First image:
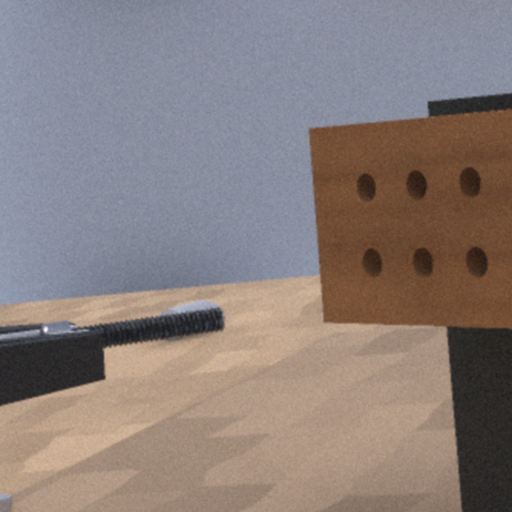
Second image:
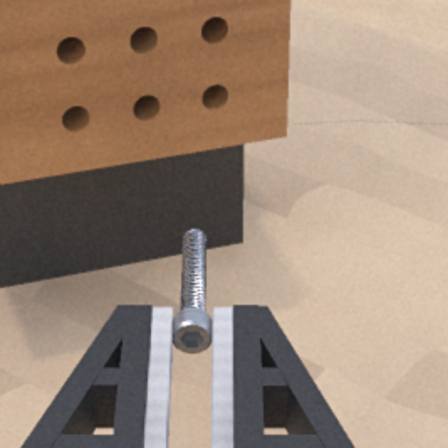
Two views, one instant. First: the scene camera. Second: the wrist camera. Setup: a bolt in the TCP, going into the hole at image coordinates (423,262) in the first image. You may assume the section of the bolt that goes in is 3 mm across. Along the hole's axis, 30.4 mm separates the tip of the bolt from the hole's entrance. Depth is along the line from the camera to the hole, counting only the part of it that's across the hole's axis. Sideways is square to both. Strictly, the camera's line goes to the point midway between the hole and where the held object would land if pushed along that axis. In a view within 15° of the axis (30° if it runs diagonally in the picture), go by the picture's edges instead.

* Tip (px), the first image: (221, 319)
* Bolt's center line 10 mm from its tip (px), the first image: (138, 331)
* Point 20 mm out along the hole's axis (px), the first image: (303, 284)
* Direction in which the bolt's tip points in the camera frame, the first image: [0.88, -0.04, 0.48]
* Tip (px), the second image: (194, 238)
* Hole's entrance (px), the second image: (146, 108)
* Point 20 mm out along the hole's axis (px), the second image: (190, 176)
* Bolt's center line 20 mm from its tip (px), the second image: (192, 334)
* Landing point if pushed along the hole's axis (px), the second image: (128, 128)
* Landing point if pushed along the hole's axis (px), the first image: (410, 283)
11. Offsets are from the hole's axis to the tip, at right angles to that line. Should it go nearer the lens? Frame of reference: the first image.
Yes
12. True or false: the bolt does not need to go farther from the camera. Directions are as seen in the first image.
True
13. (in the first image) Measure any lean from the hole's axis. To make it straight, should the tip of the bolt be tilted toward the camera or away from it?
The tip should be tilted 19° away from the camera.
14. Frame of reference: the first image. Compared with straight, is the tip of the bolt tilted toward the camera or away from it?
The tip is tilted 19° toward the camera.
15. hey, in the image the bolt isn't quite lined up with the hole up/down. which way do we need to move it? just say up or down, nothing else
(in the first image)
up
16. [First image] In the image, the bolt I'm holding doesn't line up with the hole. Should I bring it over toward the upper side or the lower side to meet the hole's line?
upper
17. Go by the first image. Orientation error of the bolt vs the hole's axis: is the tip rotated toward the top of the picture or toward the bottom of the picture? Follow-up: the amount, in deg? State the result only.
Down, 2°
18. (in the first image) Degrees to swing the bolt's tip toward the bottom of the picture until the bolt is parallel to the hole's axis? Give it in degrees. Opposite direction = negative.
-2
